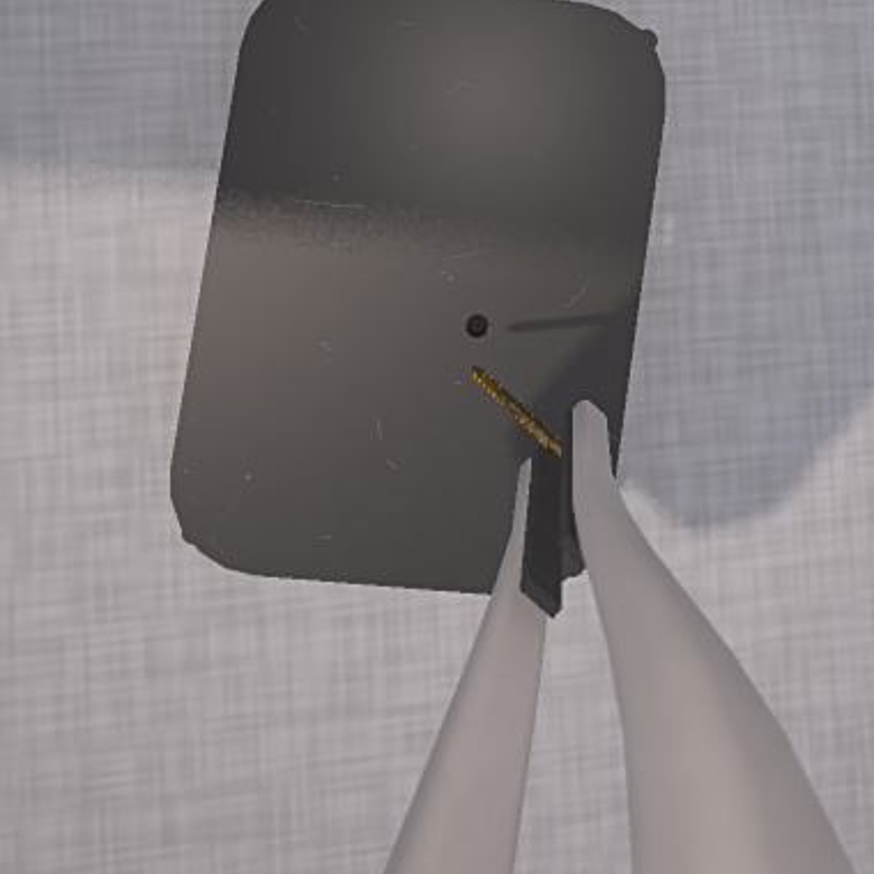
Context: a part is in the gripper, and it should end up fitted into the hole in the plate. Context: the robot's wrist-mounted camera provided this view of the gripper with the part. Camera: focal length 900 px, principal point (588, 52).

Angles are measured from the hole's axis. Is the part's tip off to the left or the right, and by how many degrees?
The left, 21°
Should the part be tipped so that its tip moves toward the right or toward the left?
Its tip should move toward the right.
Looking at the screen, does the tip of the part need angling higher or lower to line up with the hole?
Lower
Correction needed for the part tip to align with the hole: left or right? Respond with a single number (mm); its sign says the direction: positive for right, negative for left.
+0.6
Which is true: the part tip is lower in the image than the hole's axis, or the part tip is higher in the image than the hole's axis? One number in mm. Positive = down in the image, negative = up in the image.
+2.8
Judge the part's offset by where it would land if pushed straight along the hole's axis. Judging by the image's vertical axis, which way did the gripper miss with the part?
Down
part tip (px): (472, 366)
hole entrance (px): (477, 326)
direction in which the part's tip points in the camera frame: [-0.46, -0.02, 0.89]
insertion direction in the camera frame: [-0.11, 0.04, 0.99]
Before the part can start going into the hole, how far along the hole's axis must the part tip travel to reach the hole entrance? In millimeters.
Hard to tell when looking along the axis: about 8 to 27 mm. A side view would help.
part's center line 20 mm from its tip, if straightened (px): (471, 405)
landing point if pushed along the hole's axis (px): (473, 340)
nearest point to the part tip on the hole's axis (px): (476, 350)
